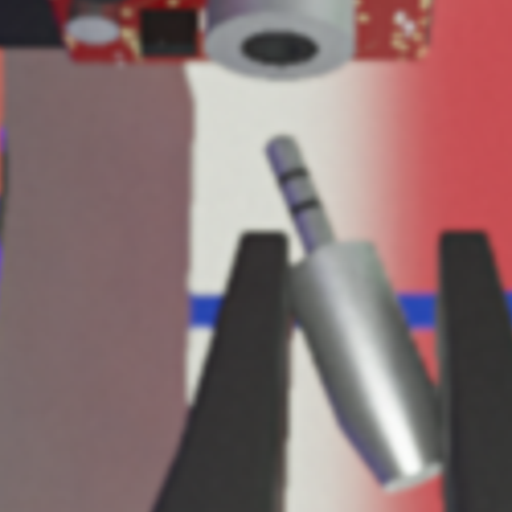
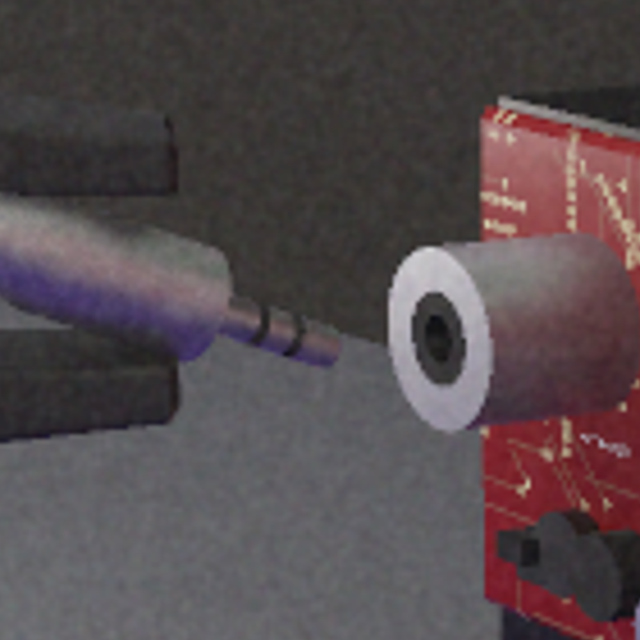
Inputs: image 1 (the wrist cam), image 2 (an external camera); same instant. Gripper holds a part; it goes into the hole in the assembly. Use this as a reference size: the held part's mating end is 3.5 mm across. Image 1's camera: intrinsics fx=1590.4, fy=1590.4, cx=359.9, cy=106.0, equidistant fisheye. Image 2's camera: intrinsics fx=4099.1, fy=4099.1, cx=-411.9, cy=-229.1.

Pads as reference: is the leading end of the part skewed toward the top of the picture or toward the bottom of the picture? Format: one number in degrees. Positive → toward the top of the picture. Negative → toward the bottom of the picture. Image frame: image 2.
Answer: -21.3
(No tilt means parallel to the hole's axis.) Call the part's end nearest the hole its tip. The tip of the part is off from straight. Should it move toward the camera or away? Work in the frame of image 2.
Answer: toward
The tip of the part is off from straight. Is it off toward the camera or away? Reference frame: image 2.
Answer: away
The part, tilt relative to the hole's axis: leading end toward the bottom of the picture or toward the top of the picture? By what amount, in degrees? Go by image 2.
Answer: down, 20.8 degrees
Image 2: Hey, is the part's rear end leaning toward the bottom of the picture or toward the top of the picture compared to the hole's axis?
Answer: up
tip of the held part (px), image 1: (277, 140)
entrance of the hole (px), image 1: (279, 48)
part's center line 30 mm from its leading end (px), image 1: (389, 414)
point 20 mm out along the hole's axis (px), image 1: (275, 232)
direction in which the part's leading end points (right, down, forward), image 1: [-0.36, -0.84, 0.41]
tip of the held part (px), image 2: (333, 350)
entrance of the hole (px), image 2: (438, 339)
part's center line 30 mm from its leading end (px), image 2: (31, 250)
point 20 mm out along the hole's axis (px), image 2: (231, 362)
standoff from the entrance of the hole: 10.2 mm
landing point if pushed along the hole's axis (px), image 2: (438, 338)
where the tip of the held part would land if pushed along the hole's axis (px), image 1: (279, 48)
